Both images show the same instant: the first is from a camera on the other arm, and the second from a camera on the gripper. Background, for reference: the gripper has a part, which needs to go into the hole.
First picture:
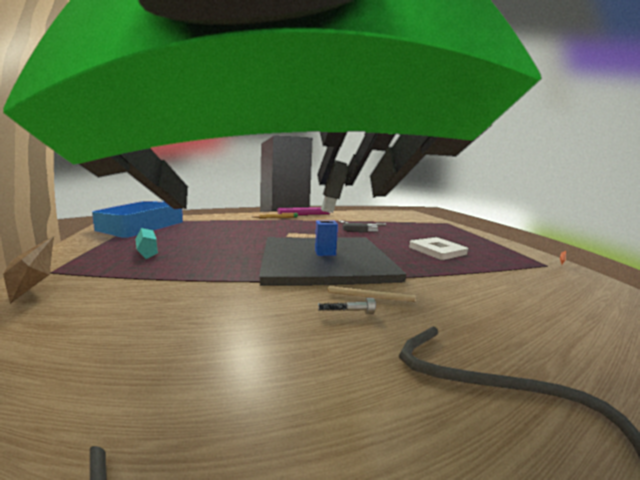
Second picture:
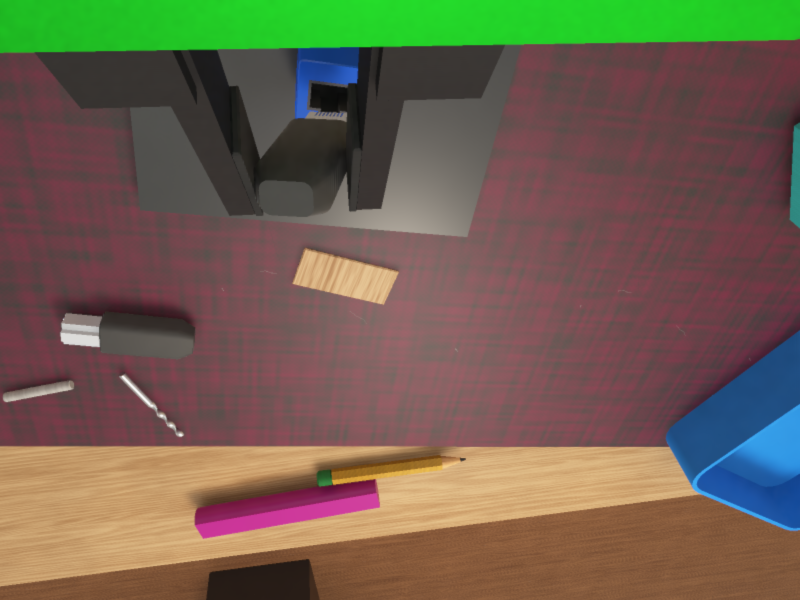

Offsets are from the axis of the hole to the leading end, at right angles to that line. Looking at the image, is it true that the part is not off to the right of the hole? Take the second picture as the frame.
Yes
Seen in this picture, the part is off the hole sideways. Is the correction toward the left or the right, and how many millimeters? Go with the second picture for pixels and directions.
Toward the right, 0.8 mm
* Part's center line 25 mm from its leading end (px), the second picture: x=313, y=154
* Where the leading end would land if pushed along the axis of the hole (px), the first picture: x=326, y=221
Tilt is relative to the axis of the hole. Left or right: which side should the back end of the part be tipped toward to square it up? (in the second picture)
Right
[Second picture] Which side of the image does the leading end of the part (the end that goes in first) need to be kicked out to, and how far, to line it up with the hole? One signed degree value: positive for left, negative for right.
12°
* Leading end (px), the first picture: x=327, y=211
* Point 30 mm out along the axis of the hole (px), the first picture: x=328, y=192
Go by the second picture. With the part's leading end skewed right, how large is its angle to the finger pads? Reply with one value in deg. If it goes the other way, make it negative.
12
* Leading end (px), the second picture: x=331, y=124
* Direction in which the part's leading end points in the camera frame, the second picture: [0.08, -0.54, 0.84]
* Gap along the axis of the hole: 10.9 mm
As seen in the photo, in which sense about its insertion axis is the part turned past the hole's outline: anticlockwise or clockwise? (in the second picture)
anticlockwise
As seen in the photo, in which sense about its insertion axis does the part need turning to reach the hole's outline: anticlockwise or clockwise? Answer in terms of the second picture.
clockwise
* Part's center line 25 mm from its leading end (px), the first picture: x=333, y=187
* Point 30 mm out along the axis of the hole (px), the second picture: x=335, y=142
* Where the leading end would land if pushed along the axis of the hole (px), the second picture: x=329, y=108
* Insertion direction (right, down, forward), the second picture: [-0.12, -0.63, 0.77]
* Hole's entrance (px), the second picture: x=331, y=97
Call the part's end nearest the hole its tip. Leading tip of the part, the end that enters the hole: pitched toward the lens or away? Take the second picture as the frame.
Away
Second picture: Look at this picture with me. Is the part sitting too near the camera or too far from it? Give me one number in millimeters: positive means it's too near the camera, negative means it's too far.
-3.3 mm
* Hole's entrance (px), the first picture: x=326, y=222
